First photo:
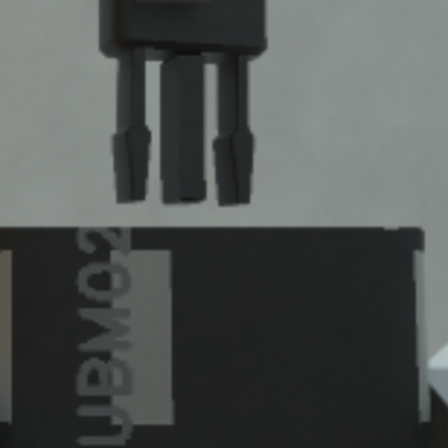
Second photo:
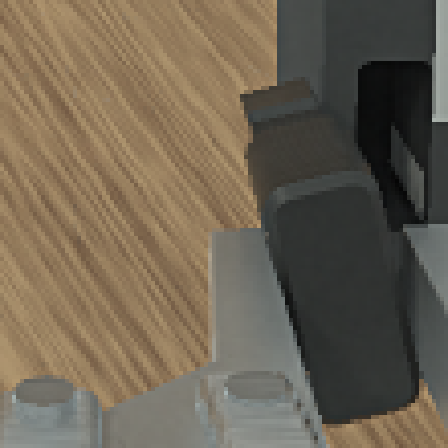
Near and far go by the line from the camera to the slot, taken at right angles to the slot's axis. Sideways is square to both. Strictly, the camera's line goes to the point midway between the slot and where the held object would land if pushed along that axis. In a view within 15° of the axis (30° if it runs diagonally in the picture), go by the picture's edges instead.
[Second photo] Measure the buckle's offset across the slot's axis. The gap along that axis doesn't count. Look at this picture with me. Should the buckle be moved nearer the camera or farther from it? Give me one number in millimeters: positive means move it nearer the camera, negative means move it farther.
-5.8 mm
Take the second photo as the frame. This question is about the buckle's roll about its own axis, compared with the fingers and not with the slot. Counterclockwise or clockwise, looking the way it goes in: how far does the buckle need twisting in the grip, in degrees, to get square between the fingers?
clockwise, 13.3 degrees
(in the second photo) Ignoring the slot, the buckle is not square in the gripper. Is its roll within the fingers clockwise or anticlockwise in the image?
Anticlockwise
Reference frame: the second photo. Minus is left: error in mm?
-10.9 mm
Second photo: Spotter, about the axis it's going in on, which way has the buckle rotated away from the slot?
Counterclockwise
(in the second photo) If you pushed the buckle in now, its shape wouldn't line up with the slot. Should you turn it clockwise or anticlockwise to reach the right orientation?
Turn it clockwise.
